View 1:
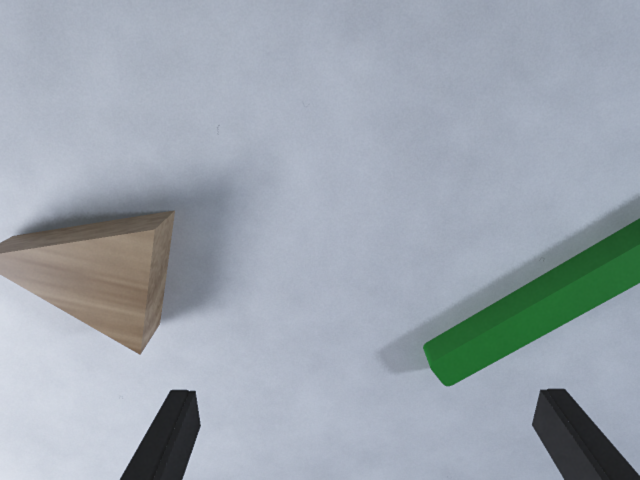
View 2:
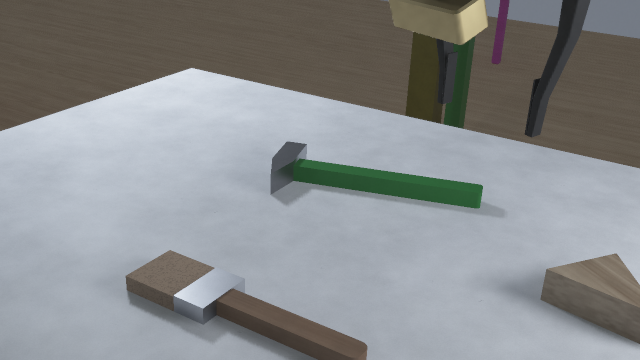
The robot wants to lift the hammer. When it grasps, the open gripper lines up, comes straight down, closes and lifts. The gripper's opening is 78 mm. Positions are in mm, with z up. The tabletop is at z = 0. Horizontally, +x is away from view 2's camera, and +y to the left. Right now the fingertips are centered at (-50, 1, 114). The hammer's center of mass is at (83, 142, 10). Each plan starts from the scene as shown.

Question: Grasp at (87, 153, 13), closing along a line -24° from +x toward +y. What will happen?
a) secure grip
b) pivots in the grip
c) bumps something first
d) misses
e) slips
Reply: c

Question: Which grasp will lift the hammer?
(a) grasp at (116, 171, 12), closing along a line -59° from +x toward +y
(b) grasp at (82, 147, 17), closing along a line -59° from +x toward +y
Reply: (b)

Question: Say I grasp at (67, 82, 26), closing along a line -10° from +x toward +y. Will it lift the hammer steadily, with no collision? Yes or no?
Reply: No

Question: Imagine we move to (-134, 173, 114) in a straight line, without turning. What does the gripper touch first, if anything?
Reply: Nothing

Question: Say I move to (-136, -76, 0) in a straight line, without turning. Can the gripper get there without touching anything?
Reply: No

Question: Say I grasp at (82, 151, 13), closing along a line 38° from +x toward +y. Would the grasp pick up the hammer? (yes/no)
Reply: yes

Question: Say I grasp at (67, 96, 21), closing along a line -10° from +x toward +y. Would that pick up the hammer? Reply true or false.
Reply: false

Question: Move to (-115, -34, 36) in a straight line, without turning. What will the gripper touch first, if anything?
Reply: Nothing
